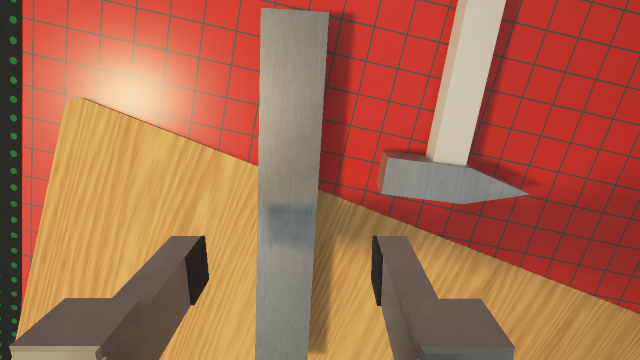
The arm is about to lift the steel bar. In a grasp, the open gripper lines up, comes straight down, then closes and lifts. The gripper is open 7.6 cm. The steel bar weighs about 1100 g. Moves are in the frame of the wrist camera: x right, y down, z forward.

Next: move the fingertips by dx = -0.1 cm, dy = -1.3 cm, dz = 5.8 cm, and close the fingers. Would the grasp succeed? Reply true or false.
true

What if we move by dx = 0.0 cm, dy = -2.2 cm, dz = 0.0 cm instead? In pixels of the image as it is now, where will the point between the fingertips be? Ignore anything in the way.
(289, 210)

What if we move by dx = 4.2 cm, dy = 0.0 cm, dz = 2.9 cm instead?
(372, 246)
